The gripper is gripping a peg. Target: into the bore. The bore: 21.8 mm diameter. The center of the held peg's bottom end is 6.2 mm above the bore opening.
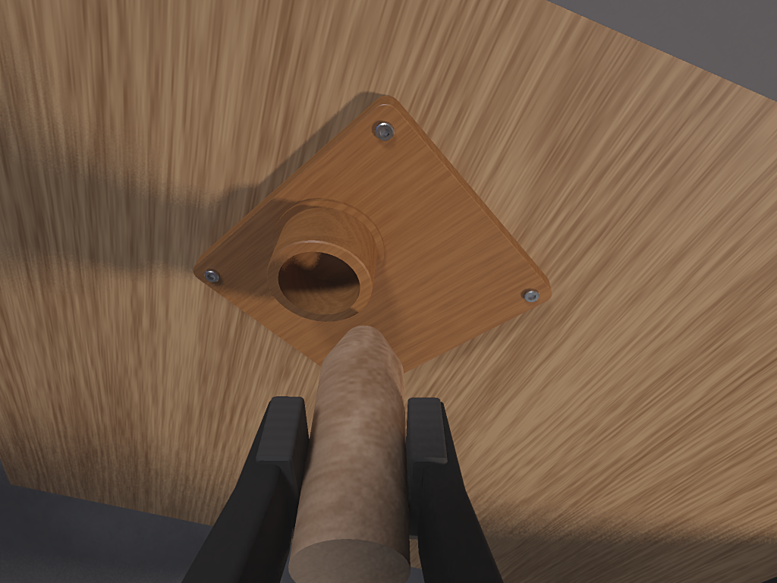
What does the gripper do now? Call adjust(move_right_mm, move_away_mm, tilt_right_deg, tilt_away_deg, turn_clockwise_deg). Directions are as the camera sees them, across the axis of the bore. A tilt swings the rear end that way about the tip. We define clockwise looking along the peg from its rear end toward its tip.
adjust(-14.8, -11.4, -2, 7, 0)
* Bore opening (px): [319, 284]
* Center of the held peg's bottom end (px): [364, 341]
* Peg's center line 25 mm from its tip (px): [359, 411]
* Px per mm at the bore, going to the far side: 2.8
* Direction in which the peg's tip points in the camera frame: [0.00, -0.57, 0.82]
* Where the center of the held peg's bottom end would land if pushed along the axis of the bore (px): [366, 324]
